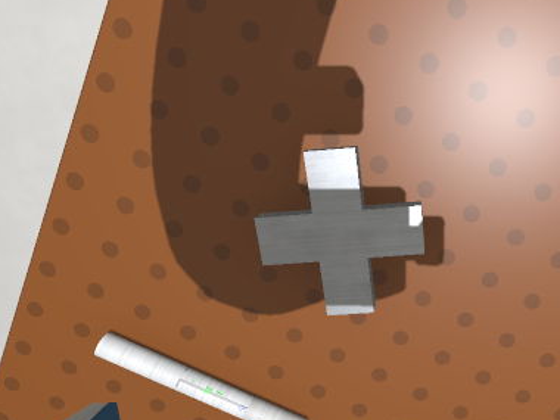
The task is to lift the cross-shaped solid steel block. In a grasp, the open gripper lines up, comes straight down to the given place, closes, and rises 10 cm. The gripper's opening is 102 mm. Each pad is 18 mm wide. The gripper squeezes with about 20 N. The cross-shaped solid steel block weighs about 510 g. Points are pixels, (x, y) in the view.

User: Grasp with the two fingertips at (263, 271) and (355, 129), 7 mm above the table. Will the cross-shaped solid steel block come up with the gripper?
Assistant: Yes.
